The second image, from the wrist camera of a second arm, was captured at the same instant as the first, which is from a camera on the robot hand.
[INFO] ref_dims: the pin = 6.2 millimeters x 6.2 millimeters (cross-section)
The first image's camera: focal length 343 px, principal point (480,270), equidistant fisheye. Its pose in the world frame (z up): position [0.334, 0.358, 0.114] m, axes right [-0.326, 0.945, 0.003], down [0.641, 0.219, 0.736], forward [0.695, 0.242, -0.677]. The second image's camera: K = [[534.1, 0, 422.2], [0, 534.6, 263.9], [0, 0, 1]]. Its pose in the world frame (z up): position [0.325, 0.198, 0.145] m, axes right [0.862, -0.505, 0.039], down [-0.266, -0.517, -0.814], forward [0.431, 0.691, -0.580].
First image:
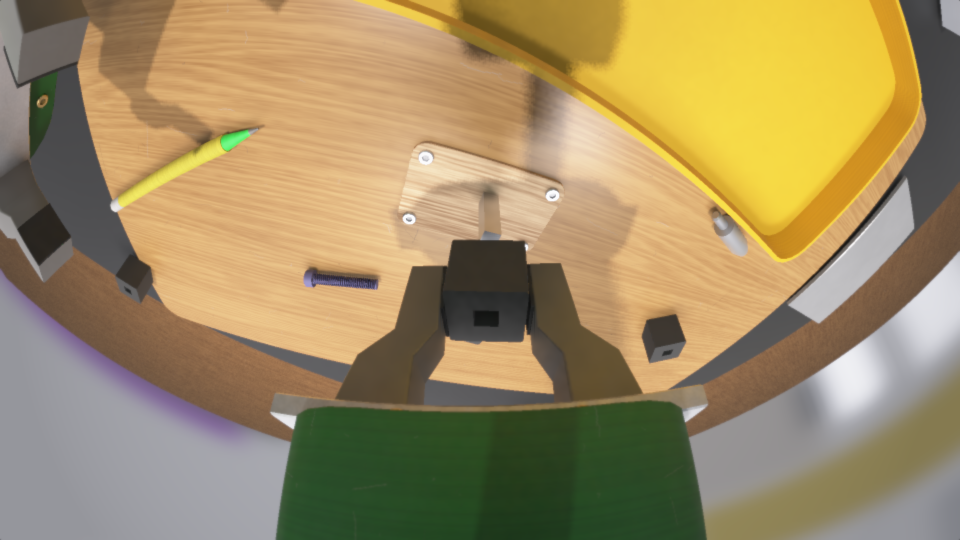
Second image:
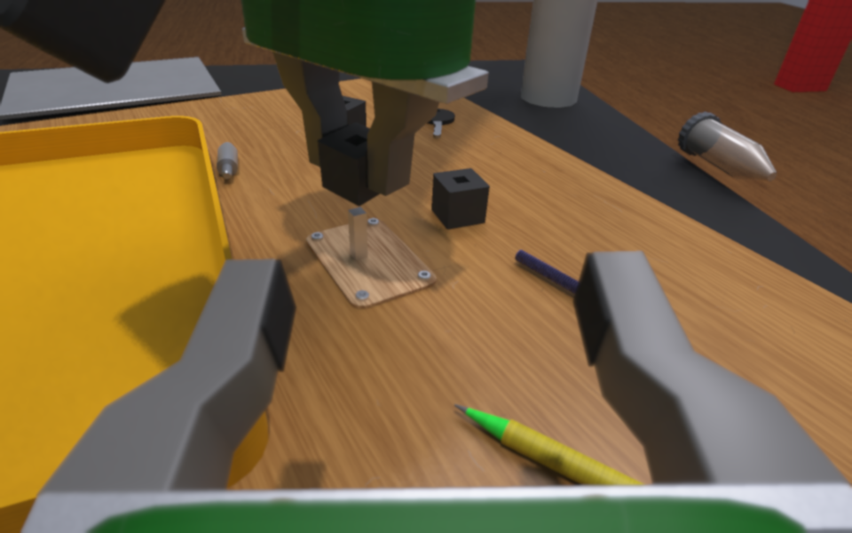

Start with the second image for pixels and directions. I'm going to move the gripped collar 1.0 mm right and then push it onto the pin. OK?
Not yet. That move goes the wrong way. Tilt the gripped collar's back end 5° farther from the camera, pivoting on its leading end. Twist it 21° clockwise, as seen from its back end. Shift the gripped collar 1.0 mm left. Then push it straight on.
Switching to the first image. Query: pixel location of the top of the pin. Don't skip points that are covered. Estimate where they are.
(490,239)
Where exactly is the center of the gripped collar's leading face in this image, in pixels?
(488,266)
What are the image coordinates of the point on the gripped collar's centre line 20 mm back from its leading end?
(486,314)
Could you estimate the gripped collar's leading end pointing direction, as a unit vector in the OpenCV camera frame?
[0.05, -0.68, 0.73]
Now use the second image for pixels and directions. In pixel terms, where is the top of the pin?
(357,211)
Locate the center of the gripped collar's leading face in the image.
(358,186)
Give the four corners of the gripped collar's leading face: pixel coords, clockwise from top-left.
(320,187), (358,166), (395,185), (359,207)
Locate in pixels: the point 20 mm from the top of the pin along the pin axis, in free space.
(355,169)
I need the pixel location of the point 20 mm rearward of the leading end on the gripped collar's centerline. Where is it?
(356,143)
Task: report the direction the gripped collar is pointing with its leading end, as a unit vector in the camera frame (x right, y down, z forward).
[-0.04, 0.76, 0.65]
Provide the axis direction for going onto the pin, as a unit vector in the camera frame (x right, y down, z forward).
[-0.04, 0.81, 0.58]
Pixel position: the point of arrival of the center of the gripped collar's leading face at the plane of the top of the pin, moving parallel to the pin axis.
(359,211)
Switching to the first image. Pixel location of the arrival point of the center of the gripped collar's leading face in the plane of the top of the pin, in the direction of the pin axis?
(488,240)
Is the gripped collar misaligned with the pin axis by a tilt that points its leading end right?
yes
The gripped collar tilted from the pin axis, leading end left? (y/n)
no
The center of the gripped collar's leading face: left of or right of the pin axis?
left
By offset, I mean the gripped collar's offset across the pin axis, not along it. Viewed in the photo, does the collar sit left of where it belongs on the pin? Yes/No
Yes
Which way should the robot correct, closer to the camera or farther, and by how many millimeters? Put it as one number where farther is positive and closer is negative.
-0.7 mm
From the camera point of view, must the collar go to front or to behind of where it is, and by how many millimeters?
To front, 0.7 mm
